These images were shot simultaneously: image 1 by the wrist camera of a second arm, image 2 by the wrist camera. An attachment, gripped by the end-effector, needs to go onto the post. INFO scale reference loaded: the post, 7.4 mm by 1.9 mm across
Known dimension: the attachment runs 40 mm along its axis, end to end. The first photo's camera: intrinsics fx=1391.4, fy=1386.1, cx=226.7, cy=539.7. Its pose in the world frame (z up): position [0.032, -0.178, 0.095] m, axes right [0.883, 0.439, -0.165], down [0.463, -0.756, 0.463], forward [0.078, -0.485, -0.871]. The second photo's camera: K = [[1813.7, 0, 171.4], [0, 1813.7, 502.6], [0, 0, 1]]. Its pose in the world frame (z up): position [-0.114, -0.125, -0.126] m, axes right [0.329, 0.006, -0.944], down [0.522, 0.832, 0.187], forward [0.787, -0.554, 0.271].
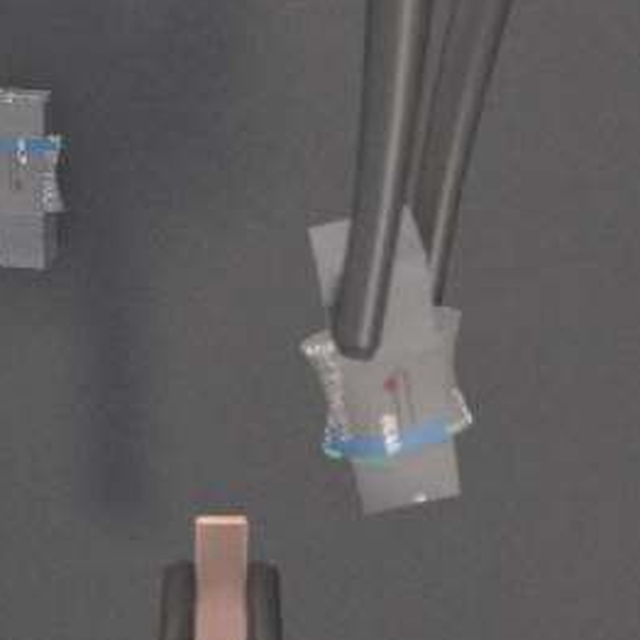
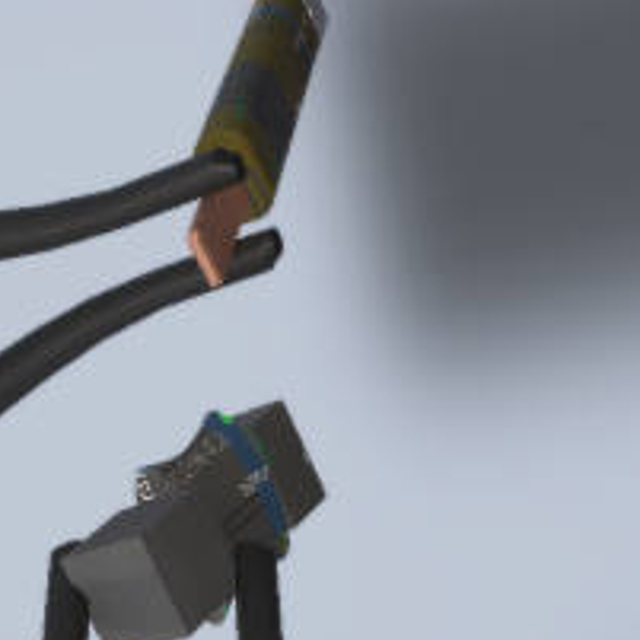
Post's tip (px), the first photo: (221, 517)
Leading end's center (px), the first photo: (406, 486)
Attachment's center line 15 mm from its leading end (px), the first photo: (392, 402)
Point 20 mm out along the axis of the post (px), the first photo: (223, 386)
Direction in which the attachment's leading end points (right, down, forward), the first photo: [0.21, 0.70, 0.68]
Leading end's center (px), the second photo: (279, 456)
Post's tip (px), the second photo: (204, 261)
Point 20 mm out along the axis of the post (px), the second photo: (177, 336)
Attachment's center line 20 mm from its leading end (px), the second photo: (207, 522)
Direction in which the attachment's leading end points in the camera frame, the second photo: [0.46, -0.40, 0.79]
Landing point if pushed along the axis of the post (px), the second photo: (284, 433)
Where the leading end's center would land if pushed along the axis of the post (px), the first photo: (403, 522)
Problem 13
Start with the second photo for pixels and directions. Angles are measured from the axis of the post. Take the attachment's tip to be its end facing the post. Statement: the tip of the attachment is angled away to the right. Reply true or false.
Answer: true
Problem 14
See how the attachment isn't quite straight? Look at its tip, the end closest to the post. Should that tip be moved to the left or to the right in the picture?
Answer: Left
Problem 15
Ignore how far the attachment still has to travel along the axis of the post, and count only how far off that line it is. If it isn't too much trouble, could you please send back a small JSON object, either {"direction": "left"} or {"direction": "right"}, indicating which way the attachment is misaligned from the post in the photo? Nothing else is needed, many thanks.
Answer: {"direction": "right"}
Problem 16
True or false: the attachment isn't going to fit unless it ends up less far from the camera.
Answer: True
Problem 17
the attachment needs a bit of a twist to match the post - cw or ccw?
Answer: cw
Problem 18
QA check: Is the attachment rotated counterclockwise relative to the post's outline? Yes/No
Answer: Yes
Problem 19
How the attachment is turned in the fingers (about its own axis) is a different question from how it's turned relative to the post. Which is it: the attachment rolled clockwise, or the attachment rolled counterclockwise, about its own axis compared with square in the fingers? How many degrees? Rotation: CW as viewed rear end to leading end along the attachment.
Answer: 29° counterclockwise
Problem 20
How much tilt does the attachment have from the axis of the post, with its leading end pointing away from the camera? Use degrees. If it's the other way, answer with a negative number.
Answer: 1
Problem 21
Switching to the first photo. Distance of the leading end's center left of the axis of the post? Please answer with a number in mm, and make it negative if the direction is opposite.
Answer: -25
